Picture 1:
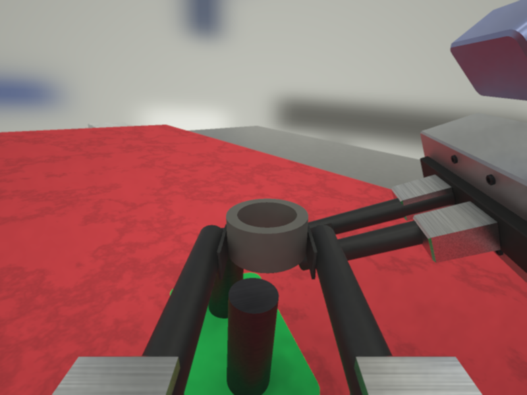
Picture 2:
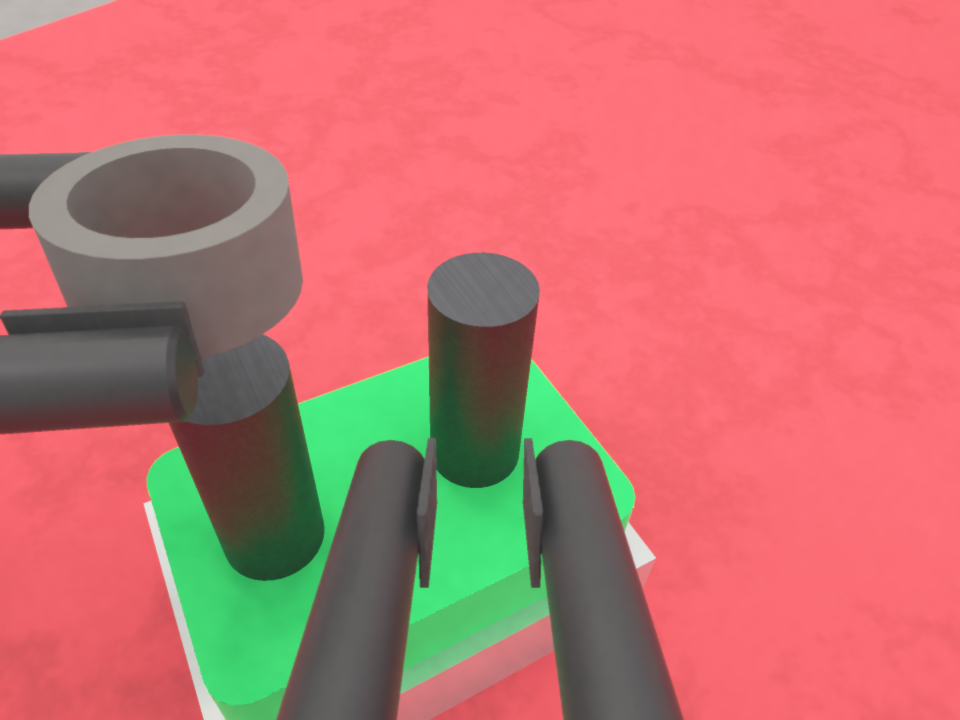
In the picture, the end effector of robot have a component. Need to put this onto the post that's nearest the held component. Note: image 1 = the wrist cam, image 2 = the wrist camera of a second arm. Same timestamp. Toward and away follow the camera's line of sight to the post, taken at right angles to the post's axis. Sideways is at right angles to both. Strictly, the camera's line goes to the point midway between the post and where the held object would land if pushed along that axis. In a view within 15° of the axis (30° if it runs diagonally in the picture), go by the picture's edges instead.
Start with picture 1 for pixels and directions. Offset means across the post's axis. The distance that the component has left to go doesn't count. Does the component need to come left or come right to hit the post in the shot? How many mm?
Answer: Left, 5 mm
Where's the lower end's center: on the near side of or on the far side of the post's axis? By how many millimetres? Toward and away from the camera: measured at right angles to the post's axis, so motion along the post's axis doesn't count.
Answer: 1 mm to the far side
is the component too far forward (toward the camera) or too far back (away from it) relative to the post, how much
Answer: too far back, 1 mm
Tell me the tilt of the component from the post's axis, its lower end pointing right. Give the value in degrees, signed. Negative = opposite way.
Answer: 4.1
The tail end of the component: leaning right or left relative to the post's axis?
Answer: Left
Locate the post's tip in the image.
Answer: (253, 294)
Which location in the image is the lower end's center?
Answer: (267, 249)
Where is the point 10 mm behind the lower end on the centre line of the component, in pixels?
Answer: (267, 229)
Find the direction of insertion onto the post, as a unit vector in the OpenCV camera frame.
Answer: [-0.07, 0.93, 0.37]
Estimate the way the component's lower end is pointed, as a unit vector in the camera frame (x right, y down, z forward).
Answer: [0.00, 0.93, 0.36]
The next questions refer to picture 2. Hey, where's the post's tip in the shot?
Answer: (223, 374)
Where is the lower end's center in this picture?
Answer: (191, 289)
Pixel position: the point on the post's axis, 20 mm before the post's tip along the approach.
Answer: (197, 293)
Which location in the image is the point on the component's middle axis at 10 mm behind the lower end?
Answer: (176, 235)
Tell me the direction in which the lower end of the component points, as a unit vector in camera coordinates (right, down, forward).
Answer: [-0.04, 0.74, 0.67]
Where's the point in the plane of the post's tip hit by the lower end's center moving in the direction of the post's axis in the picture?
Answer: (224, 392)
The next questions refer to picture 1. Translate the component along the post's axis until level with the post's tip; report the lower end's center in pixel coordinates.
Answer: (263, 293)
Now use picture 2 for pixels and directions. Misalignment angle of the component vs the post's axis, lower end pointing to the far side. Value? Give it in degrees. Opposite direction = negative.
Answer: -3.7
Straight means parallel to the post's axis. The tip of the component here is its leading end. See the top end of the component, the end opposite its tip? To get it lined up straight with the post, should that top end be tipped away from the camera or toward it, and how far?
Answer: Toward the camera, 3.7 degrees.
